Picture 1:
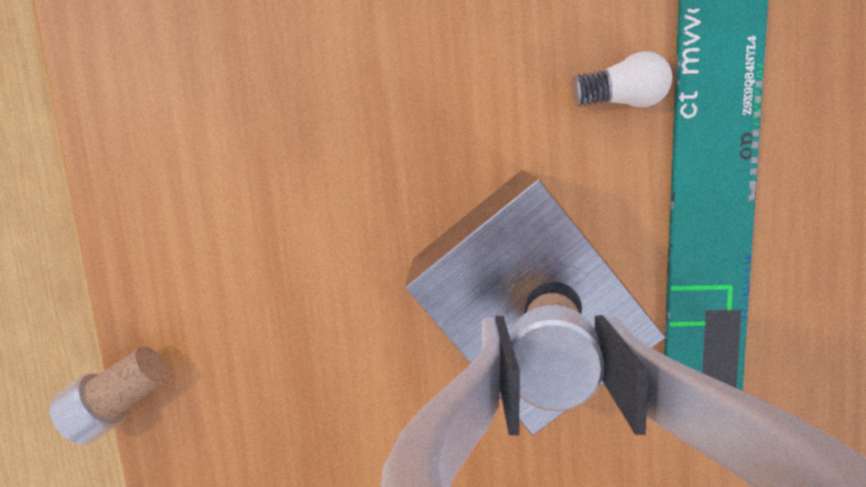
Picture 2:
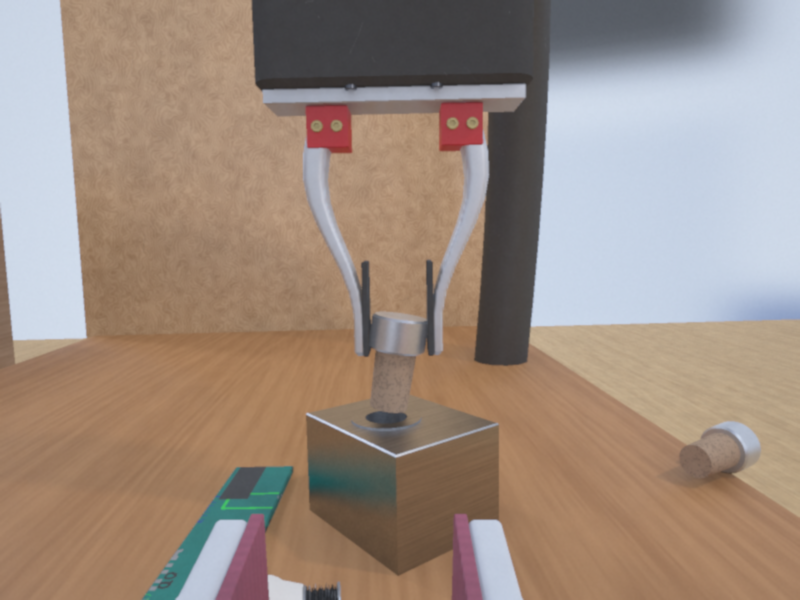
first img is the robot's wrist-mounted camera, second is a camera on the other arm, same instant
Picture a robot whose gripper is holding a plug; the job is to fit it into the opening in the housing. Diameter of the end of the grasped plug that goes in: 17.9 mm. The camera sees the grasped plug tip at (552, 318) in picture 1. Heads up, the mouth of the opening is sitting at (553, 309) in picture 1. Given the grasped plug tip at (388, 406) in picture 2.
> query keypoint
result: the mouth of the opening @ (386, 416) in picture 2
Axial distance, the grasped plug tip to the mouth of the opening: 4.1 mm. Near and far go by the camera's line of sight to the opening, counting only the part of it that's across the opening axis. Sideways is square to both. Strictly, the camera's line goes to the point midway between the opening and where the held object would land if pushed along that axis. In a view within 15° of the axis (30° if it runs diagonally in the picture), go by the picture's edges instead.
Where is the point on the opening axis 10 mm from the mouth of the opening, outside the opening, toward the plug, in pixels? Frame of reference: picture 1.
(558, 318)
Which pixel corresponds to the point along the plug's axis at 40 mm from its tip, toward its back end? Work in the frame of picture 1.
(553, 366)
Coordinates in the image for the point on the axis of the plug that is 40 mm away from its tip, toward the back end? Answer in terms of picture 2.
(400, 318)
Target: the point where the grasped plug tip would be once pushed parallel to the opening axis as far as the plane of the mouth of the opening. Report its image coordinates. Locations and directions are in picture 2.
(388, 415)
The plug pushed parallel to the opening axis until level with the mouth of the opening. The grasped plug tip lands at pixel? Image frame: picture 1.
(550, 314)
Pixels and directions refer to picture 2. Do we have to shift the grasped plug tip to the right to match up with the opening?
no
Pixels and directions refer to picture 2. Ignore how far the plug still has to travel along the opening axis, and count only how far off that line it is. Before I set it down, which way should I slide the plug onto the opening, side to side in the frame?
Left
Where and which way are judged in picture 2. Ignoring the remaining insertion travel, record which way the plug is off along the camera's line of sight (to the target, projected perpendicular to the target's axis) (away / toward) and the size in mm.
Away, 1.6 mm
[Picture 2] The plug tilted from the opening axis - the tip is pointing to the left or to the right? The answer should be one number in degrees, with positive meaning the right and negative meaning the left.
-9
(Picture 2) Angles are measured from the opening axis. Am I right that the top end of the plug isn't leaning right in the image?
No
